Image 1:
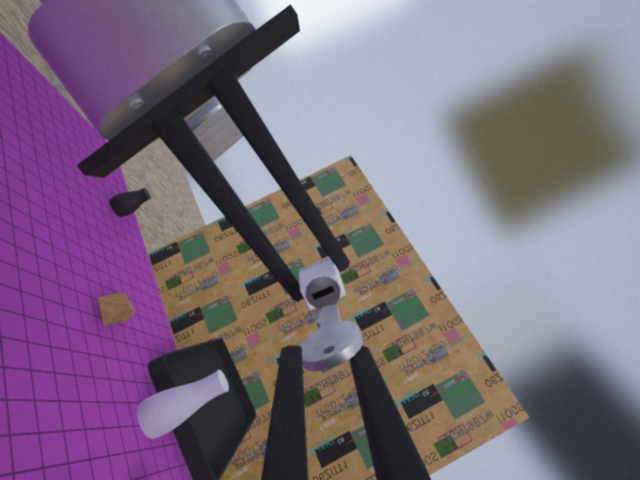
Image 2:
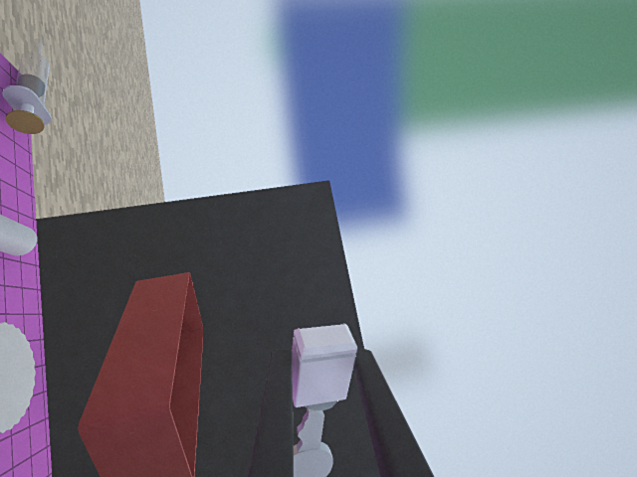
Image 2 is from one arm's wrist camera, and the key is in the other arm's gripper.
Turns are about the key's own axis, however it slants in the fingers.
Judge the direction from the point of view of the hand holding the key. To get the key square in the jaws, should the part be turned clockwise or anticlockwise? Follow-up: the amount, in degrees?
clockwise, 25°
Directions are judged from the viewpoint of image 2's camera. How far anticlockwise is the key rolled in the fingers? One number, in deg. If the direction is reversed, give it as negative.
-25
